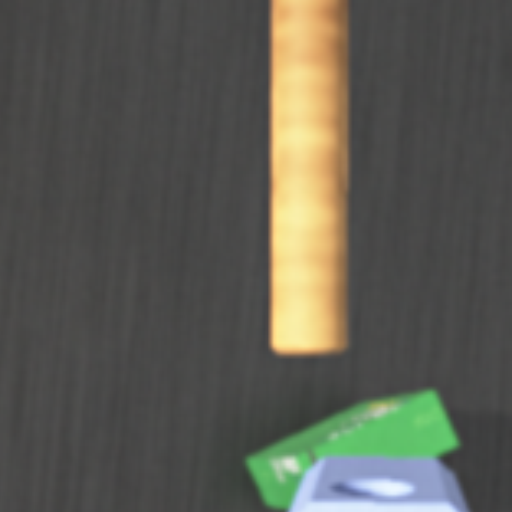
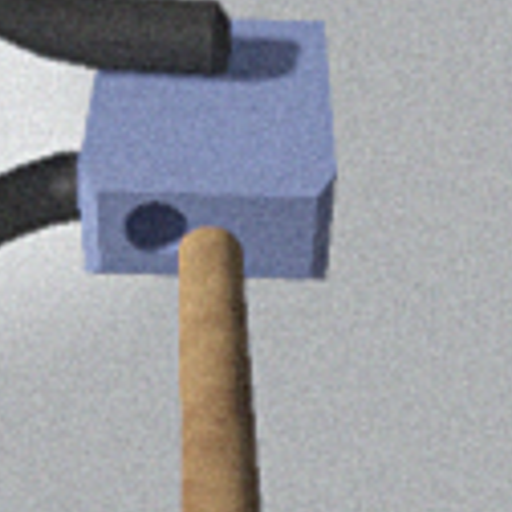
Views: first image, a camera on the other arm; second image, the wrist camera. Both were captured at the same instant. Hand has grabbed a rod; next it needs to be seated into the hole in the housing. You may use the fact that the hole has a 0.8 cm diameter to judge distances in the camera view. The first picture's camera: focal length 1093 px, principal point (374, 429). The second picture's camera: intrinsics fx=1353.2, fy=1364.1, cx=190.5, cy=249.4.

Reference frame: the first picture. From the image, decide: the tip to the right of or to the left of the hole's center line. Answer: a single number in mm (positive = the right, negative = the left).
-6.1

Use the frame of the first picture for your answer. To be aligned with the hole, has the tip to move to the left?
no

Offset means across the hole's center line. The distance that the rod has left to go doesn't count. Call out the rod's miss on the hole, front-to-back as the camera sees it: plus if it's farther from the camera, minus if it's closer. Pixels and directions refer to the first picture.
+7.0 mm

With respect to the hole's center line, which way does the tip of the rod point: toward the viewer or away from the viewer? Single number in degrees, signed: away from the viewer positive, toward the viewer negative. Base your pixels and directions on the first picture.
-3

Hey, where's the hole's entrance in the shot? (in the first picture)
(371, 488)

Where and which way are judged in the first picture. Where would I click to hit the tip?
(309, 352)

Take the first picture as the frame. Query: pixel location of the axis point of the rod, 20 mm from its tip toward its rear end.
(310, 145)

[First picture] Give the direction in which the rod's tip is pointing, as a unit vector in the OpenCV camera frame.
[-0.01, 1.00, 0.08]

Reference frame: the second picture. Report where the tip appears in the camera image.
(210, 250)

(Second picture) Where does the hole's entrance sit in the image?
(156, 228)

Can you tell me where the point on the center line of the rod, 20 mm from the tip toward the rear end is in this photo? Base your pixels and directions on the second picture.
(215, 373)

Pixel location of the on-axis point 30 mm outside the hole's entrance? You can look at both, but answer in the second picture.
(139, 403)

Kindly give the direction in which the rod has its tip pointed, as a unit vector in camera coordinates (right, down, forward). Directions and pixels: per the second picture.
[-0.01, -0.61, 0.79]

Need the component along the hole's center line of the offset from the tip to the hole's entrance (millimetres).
12.2 mm

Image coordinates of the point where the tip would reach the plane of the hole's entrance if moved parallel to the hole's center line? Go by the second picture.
(213, 186)

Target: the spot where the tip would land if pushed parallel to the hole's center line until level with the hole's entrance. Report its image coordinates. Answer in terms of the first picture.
(308, 474)
